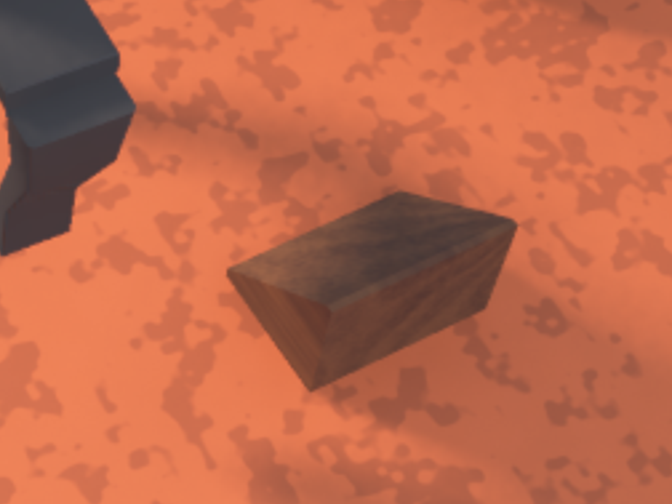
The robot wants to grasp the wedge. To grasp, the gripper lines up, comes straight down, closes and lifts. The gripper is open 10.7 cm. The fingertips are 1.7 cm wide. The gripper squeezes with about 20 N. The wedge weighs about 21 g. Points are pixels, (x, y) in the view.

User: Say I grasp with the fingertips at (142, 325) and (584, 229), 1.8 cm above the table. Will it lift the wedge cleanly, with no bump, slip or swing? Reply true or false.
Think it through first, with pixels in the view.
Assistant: Way in: clear.
The fingers overlap it by 1.6 cm from their tips.
Width at the pads: 5.1 cm
Once gripped, the pads press on it about 5° from head-on.
Weight: about 21 g
Center of mass: (375, 280), 0.7 cm horizontally from the middle of where it's gripped
The pads can hold that.
Answer: true
